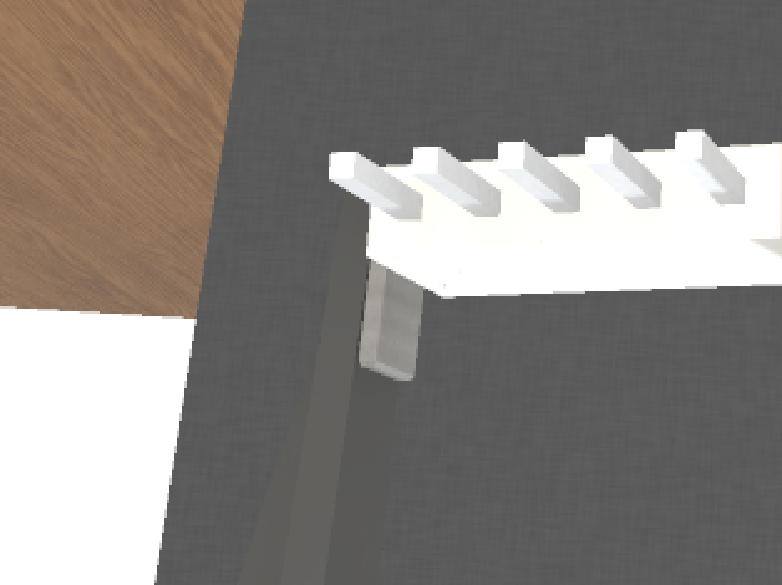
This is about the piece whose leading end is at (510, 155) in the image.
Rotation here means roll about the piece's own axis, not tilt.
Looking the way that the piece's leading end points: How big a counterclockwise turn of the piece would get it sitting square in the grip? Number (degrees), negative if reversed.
+2

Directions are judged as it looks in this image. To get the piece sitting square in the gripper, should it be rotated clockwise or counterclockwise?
Clockwise

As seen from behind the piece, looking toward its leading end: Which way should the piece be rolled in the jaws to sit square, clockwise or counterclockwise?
Counterclockwise

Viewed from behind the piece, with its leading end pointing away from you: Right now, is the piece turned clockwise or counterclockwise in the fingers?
Clockwise
